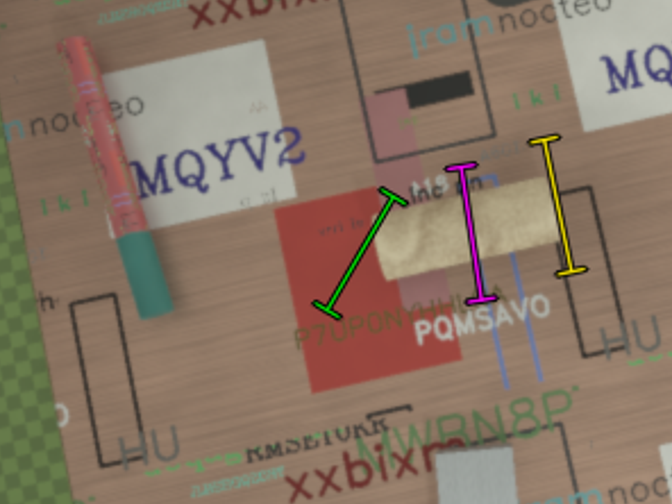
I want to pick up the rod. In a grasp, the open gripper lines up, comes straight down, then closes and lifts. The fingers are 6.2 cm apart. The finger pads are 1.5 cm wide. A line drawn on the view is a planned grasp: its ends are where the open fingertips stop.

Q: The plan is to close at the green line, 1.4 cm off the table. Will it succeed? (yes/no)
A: no
